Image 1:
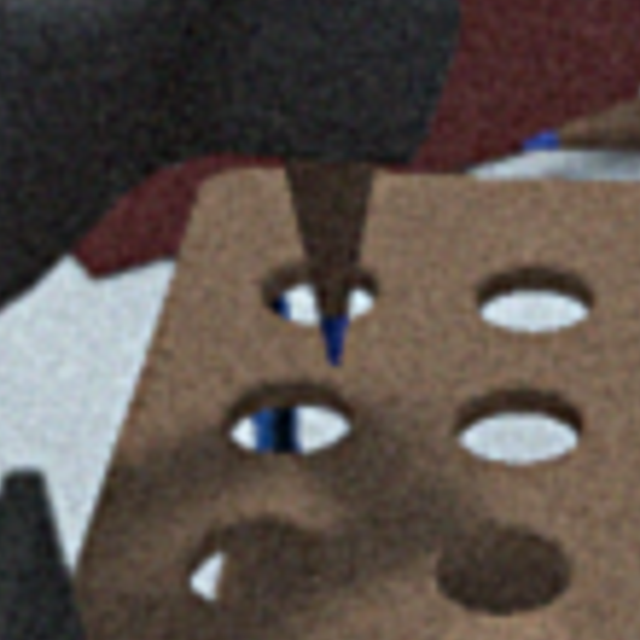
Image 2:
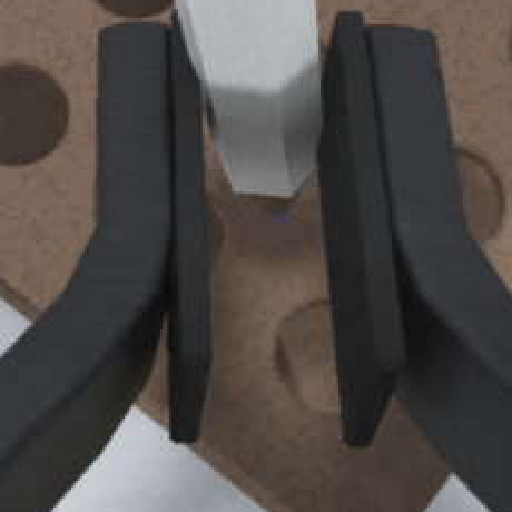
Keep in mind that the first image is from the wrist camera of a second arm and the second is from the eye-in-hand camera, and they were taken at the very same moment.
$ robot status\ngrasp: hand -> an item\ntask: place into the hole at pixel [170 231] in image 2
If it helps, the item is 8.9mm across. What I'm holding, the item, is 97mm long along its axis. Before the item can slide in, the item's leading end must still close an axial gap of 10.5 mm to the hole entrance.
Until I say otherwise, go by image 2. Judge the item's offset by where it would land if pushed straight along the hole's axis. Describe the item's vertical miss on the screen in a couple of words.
Too far down
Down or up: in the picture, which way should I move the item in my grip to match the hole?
up
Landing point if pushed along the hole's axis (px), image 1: [341, 471]
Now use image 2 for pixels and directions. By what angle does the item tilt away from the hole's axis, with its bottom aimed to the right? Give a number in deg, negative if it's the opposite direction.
+8
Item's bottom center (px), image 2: [280, 218]
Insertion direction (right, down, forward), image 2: [0.04, 0.23, 0.97]
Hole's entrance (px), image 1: [288, 412]
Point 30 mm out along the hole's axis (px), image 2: [177, 164]
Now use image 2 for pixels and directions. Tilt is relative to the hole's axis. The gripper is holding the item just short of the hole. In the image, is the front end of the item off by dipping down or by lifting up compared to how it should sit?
down
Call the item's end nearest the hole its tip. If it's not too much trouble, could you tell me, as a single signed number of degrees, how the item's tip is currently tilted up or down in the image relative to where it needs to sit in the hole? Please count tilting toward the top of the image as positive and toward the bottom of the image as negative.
-7°
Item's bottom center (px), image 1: [334, 365]
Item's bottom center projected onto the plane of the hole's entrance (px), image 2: [270, 237]
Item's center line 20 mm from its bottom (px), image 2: [267, 140]
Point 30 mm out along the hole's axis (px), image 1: [260, 88]
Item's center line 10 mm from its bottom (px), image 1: [331, 245]
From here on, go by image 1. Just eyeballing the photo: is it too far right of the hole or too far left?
It's too far right.
